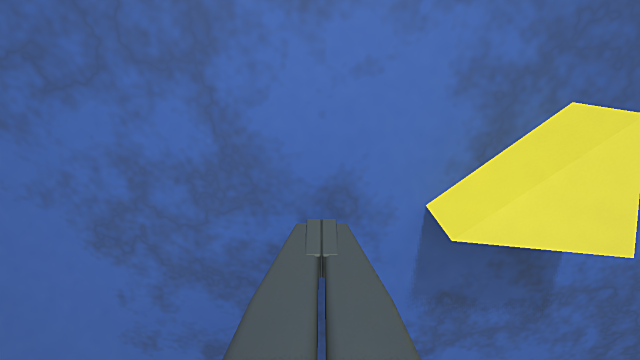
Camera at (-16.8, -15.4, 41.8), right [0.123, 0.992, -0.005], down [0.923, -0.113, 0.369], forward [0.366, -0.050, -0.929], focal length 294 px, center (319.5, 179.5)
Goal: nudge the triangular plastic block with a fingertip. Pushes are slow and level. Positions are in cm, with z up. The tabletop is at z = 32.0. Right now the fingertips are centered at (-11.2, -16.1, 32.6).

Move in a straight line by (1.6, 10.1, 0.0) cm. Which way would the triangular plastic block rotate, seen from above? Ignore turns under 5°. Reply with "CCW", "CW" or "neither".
neither
